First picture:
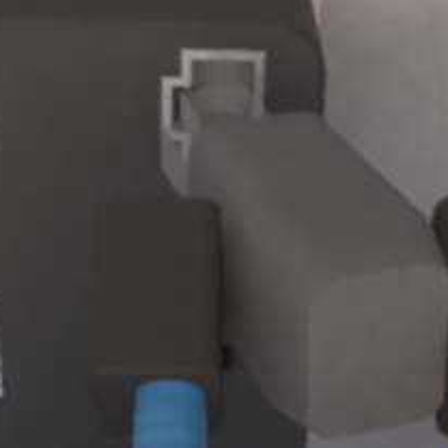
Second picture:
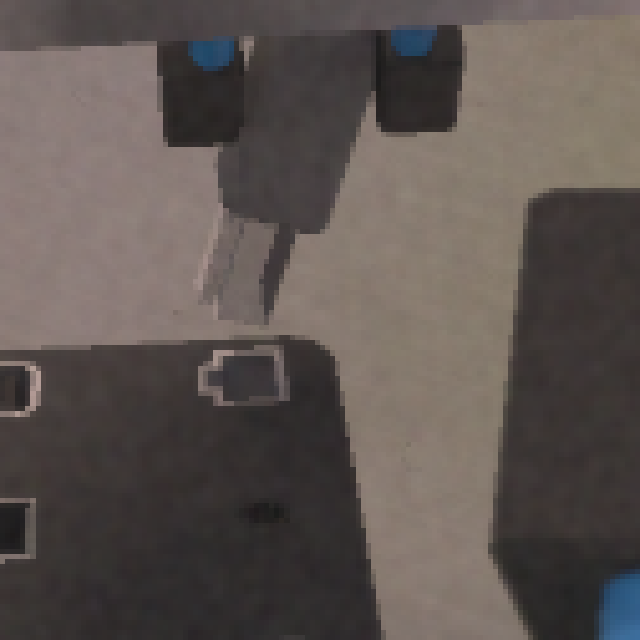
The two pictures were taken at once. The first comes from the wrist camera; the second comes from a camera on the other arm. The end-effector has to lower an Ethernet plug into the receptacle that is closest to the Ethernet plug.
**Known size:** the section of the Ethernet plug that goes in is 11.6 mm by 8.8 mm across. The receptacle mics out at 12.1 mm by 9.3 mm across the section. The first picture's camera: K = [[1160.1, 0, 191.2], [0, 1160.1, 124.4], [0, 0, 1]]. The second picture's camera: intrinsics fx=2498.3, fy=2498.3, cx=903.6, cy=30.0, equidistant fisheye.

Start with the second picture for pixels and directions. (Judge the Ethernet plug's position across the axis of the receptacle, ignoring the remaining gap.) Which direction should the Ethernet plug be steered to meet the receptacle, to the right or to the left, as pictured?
It should be steered to the right.
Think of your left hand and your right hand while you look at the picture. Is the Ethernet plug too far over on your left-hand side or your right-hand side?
It's too far over on the left-hand side.
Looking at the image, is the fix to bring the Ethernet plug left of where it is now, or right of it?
The fix is to bring it right.
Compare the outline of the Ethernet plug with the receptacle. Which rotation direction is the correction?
Clockwise
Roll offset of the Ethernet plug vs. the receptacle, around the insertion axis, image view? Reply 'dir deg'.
ccw 2
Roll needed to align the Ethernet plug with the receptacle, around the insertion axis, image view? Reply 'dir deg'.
cw 2
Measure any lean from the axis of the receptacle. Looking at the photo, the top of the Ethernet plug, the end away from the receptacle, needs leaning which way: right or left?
left
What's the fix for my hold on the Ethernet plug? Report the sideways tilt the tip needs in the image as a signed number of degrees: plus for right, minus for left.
18°
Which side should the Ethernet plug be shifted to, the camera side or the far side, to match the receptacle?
The camera side, 0.8 mm.
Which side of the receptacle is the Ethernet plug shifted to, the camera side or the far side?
The far side, 0.8 mm.
